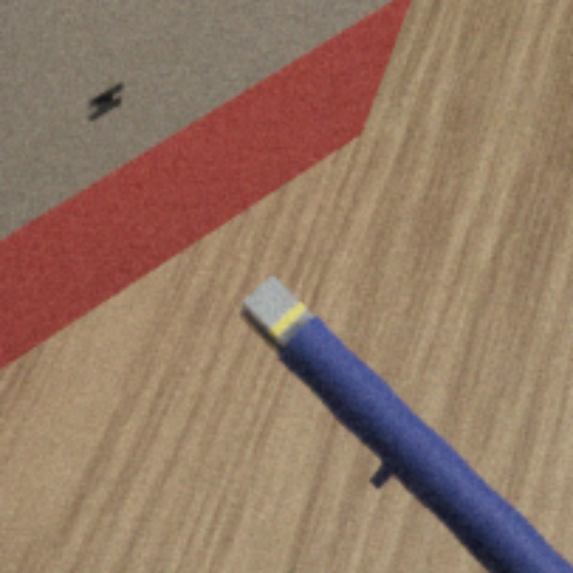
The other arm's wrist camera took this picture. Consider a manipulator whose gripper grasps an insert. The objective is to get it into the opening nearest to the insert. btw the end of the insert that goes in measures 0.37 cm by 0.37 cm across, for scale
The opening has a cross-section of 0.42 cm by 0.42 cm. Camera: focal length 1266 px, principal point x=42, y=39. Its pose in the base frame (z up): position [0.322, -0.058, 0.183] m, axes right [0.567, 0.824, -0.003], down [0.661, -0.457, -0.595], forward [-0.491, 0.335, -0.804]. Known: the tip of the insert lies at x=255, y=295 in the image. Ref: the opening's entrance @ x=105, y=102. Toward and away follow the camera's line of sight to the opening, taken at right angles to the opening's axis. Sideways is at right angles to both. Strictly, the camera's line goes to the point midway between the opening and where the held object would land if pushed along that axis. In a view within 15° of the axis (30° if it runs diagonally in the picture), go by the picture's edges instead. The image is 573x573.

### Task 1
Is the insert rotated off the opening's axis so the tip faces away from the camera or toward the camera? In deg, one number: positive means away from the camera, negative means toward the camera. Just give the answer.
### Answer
-4
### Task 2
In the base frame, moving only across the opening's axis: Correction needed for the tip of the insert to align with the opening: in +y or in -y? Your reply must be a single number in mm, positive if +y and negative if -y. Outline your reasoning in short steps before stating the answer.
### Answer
Move right ≈ 1.1 mm, along [0.00, 0.92, 0.39]
Move away from the camera ≈ 4.2 mm, along [0.00, 0.39, -0.92]
y: 1.1 × 0.92 + 4.2 × 0.39 = 2.7 mm
=> 2.7
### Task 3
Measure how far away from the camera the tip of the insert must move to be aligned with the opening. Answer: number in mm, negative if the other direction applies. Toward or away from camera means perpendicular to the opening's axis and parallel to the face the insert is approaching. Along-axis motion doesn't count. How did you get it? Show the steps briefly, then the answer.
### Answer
Tip at x=255, y=295, opening at x=105, y=102
Gap along the axis ≈ 26.0 mm
Pushed straight in, it lands at x=85, y=96
Its miss has a component of 18.0 px toward the camera
Scale that way ≈ 4.33 px/mm
Offset = 18.0 / 4.33 = 4.2 mm
=> 4.2
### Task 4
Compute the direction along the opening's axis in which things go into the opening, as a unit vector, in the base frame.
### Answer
[-1.00, 0.00, 0.00]
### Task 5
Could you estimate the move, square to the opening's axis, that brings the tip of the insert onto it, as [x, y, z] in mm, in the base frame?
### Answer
[0.0, 2.6, -3.4]
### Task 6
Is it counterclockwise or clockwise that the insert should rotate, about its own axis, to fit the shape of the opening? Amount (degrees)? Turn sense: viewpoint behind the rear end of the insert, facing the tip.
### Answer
Hard to tell from this view: probably between 30° clockwise and 2° counterclockwise. A closer look or another angle would help.
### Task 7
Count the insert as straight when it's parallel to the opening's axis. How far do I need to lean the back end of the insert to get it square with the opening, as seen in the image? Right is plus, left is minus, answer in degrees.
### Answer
-5°
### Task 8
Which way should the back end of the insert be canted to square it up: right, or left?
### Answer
It should be canted left.
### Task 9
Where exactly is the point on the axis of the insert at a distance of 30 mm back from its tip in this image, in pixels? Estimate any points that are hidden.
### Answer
x=529, y=567
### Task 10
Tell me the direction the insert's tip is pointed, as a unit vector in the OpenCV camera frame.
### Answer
[-0.65, -0.63, 0.43]
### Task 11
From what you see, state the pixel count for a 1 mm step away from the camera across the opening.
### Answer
4.2
